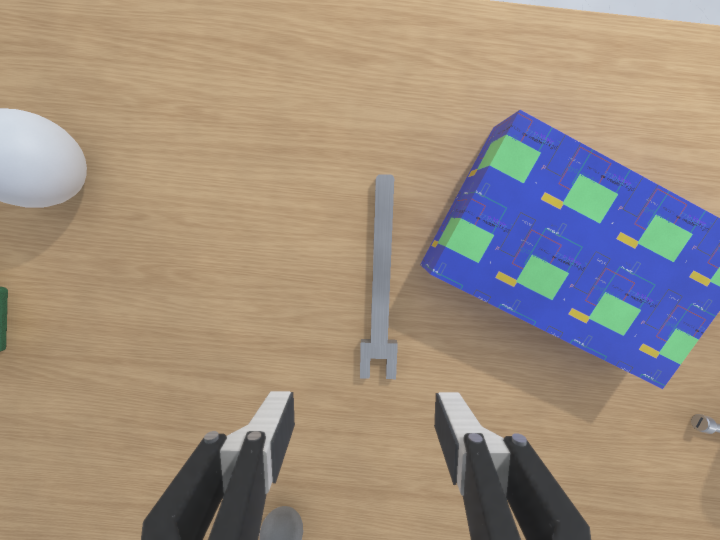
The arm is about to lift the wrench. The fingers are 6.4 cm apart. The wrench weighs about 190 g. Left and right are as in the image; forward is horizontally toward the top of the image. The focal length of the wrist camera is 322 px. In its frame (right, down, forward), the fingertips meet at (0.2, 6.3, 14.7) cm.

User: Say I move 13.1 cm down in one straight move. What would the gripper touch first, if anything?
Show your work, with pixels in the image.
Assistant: Path of the gripper's tip: (364, 409) to (364, 317)
Height above the table: 13.8 cm to 0.8 cm
Nothing is in the way.
Answer: Nothing
